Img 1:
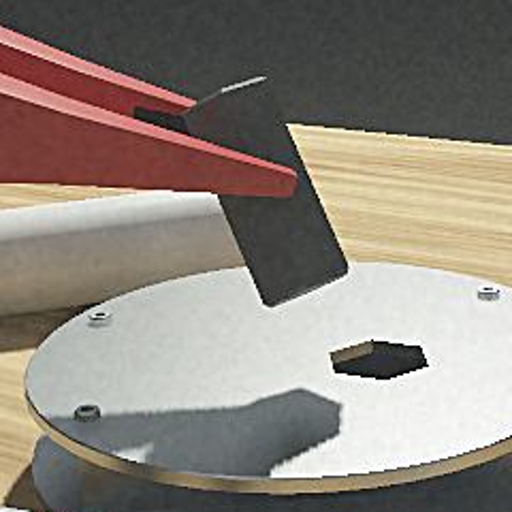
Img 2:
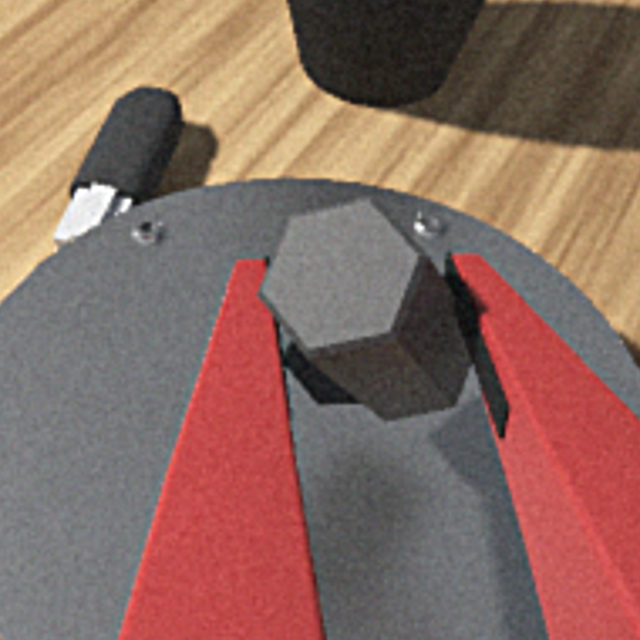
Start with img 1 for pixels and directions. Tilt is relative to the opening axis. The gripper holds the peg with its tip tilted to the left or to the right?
The tip is tilted to the right.

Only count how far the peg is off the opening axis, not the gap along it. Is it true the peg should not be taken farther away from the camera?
No

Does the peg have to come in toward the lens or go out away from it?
out

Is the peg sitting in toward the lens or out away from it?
in

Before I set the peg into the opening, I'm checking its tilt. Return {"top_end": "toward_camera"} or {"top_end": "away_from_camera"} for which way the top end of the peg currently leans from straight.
{"top_end": "away_from_camera"}

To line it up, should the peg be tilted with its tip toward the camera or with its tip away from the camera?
Tilt it 22° with its tip away from the camera.

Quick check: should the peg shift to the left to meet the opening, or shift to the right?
It should shift to the right.
